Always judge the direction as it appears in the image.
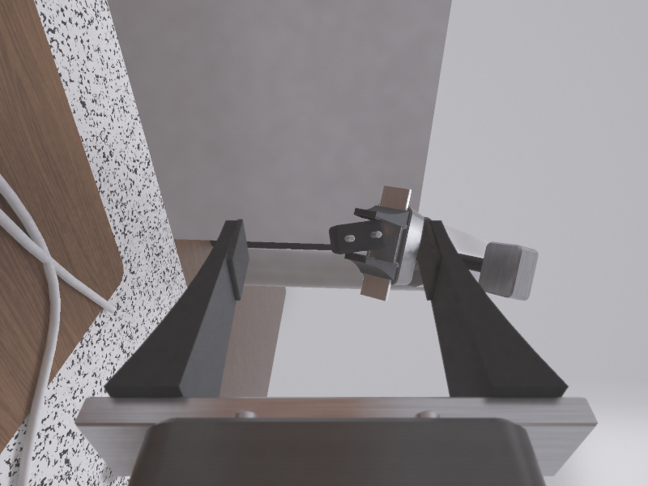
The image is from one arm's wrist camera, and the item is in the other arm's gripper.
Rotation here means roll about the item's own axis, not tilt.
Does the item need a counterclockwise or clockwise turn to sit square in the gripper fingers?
clockwise

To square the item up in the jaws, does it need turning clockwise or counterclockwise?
clockwise
